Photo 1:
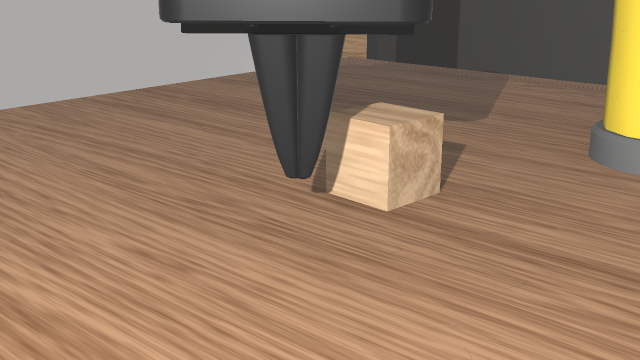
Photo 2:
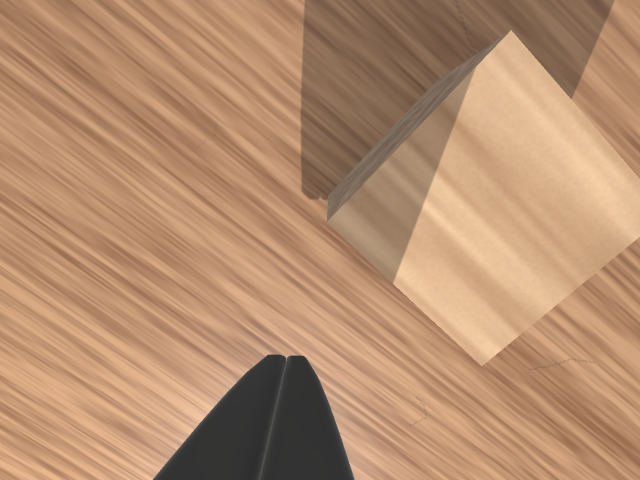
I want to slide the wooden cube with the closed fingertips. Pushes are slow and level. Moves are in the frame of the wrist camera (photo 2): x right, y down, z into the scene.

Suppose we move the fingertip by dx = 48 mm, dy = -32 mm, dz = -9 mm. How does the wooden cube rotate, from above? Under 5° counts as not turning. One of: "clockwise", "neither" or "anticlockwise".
anticlockwise
